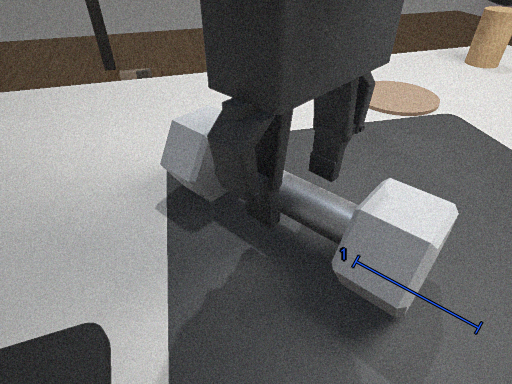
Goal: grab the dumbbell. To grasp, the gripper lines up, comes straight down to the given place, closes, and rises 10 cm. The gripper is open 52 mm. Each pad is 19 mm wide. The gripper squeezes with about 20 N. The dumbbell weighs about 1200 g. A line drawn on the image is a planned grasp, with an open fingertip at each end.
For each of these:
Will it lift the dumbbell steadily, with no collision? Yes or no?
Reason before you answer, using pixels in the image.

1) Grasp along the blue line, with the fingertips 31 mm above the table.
Open fingertips: (355, 261) and (478, 327)
Way in: a finger hits the dumbbell at (374, 214).
Answer: No
